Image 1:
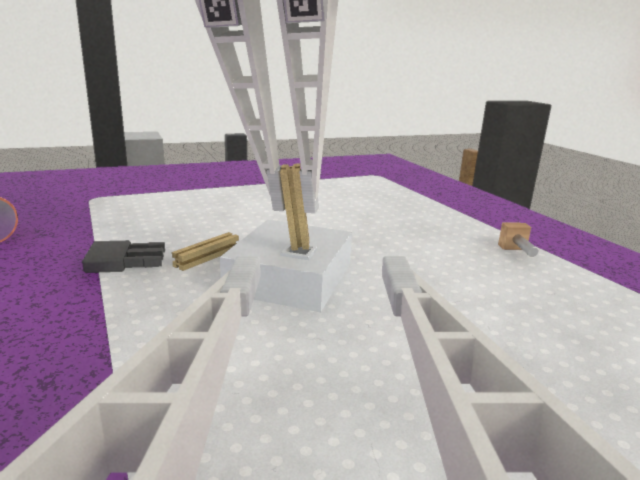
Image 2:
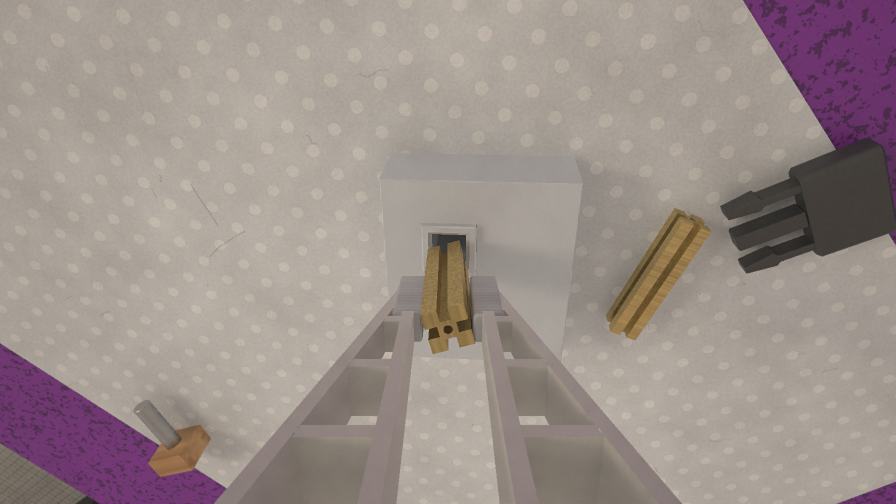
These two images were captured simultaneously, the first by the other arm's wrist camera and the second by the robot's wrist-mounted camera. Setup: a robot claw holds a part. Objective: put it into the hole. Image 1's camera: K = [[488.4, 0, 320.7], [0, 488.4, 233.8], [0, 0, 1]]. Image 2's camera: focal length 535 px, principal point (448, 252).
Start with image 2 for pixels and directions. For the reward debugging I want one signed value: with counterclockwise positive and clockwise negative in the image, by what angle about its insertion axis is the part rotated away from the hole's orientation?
16°
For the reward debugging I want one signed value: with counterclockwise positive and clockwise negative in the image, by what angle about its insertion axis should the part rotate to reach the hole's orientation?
-16°
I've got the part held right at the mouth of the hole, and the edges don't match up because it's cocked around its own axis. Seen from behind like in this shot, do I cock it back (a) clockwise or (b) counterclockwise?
a
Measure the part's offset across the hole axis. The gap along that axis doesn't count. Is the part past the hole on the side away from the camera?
Yes
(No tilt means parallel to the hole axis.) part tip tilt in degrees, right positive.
-3
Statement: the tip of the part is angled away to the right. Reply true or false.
false
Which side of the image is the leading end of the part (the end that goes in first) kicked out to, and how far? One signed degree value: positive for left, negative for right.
3°
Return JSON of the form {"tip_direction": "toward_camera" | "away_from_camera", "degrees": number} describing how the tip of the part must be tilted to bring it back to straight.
{"tip_direction": "toward_camera", "degrees": 12}
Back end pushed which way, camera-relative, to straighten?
Away from the camera.
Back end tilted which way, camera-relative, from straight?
Toward the camera.
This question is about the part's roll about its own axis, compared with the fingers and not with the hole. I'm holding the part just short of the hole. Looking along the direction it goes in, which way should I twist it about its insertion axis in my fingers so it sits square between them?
Clockwise
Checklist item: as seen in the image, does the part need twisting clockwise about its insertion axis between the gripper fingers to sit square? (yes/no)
Yes
